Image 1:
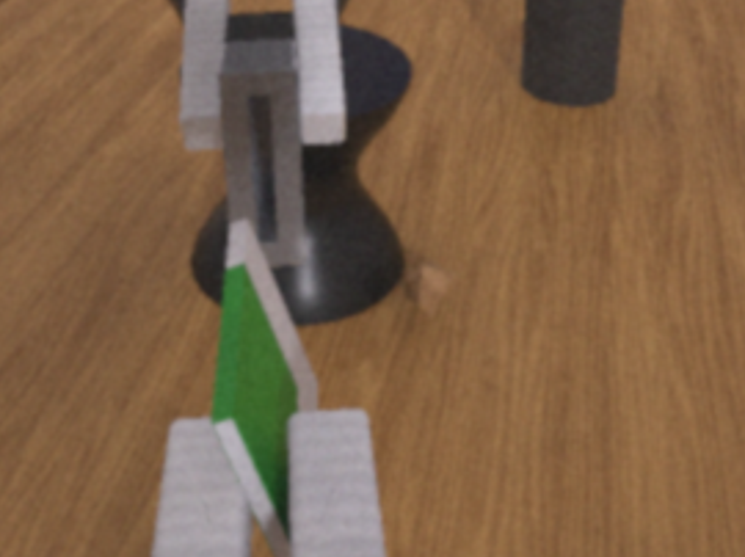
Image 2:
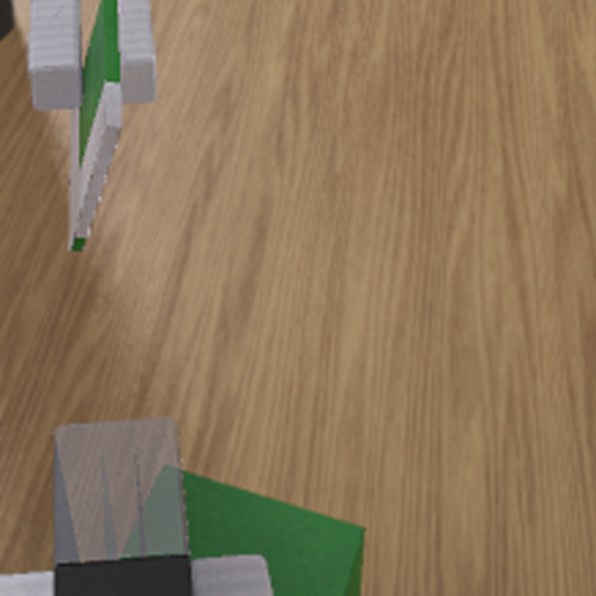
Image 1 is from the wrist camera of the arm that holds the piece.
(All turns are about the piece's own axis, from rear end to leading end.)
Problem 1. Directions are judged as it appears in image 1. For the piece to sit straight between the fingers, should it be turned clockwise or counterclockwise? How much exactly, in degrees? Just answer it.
clockwise, 17°
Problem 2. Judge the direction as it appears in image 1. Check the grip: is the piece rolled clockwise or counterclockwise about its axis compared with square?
counterclockwise
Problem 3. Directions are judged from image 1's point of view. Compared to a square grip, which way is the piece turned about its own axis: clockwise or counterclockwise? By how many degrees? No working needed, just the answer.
counterclockwise, 17°
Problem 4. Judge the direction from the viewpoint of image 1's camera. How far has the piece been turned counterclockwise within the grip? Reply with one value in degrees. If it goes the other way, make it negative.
17
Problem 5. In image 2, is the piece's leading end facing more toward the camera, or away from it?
toward
